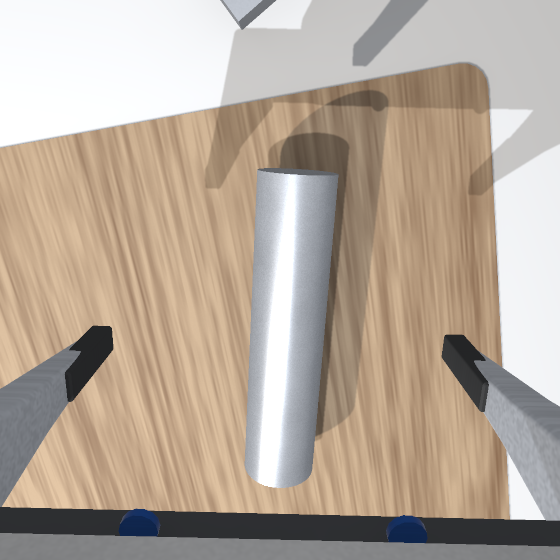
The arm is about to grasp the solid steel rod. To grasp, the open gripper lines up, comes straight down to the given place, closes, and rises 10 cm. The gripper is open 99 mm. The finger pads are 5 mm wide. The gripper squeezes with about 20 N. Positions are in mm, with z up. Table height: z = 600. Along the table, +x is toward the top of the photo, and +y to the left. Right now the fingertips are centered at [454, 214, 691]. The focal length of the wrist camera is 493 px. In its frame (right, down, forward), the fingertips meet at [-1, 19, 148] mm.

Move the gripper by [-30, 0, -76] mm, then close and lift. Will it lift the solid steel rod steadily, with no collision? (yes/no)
yes
